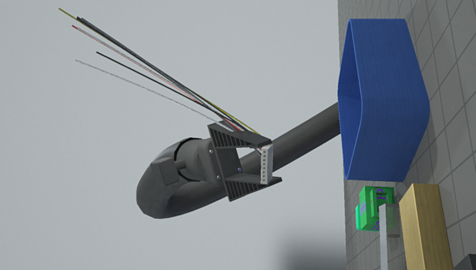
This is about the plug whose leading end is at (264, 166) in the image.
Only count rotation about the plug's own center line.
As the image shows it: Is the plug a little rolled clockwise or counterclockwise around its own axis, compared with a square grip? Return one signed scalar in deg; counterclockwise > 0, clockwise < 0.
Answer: -17
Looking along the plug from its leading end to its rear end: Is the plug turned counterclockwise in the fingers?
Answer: No
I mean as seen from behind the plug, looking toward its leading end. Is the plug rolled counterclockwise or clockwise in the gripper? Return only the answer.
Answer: Counterclockwise
